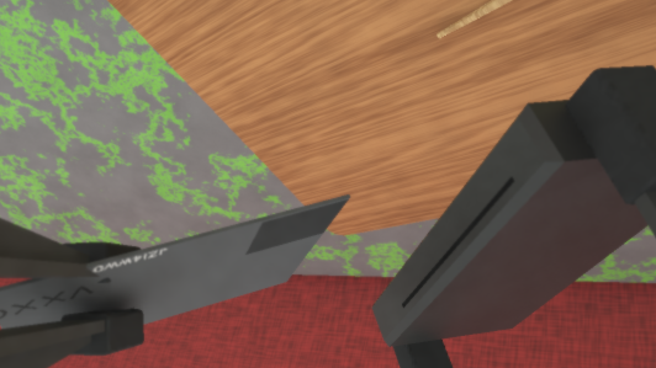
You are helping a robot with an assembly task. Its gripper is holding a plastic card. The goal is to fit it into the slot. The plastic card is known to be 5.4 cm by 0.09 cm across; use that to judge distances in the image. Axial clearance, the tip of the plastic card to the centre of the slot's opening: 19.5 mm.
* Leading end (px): (313, 244)
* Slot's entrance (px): (448, 253)
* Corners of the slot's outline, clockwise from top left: (508, 179), (511, 184), (404, 306), (403, 302)
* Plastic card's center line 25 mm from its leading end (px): (232, 267)
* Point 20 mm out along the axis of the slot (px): (367, 263)
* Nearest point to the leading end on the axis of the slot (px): (369, 263)

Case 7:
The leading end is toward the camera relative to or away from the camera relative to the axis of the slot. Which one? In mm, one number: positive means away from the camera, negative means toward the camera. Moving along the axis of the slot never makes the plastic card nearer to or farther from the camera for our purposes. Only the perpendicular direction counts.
+33

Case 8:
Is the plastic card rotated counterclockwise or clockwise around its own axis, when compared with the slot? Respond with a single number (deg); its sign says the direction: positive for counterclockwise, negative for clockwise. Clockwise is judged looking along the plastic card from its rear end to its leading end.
-8

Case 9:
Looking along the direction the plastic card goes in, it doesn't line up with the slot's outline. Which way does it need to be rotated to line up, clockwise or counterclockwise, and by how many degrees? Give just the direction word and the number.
counterclockwise 8

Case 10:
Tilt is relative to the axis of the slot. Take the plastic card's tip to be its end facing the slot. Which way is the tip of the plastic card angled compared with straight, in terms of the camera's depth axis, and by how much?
Away from the camera, 5°

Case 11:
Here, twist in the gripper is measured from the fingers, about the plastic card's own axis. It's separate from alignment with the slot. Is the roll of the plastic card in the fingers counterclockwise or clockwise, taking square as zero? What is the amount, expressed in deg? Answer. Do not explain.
22° counterclockwise
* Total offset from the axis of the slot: 33 mm
